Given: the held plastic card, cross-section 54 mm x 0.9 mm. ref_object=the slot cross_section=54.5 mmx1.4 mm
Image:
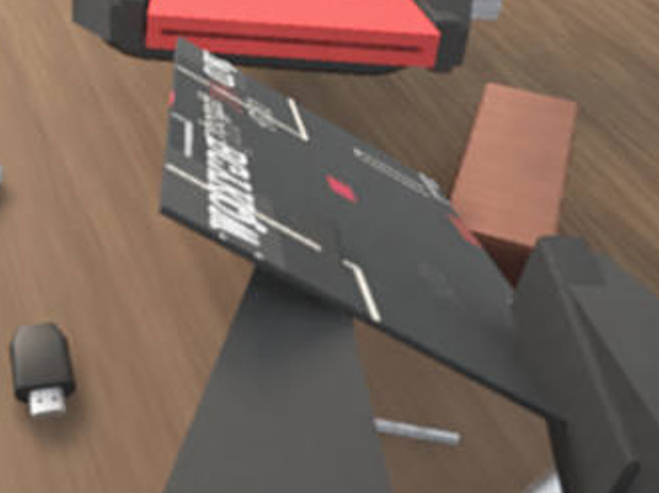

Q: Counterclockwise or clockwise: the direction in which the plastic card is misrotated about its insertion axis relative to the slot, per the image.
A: clockwise

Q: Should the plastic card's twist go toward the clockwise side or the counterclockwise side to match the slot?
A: counterclockwise

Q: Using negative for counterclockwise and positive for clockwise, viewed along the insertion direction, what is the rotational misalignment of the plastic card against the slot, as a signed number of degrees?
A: +26°

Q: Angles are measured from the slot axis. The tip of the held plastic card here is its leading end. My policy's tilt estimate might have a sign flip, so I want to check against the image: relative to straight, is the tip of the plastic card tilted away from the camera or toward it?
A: The tip is tilted away from the camera.

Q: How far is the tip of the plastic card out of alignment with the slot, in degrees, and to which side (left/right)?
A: 2 degrees, left

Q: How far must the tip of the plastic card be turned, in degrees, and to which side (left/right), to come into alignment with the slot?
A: 2 degrees, right

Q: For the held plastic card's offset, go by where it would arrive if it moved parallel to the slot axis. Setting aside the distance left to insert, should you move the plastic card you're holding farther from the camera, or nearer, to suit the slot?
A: Nearer

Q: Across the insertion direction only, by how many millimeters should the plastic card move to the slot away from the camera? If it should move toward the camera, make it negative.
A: -4.8 mm

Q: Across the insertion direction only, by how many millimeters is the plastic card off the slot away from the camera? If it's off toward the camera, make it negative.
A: +4.8 mm

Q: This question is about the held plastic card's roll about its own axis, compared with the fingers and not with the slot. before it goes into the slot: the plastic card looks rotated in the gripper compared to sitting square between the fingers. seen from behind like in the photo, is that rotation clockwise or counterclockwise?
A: clockwise

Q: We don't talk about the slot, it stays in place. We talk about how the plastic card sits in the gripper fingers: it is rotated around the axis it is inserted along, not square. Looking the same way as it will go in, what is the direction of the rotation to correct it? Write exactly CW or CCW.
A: CCW

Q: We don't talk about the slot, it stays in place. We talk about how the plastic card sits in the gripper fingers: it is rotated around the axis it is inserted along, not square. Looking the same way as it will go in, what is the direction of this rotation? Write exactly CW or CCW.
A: CW
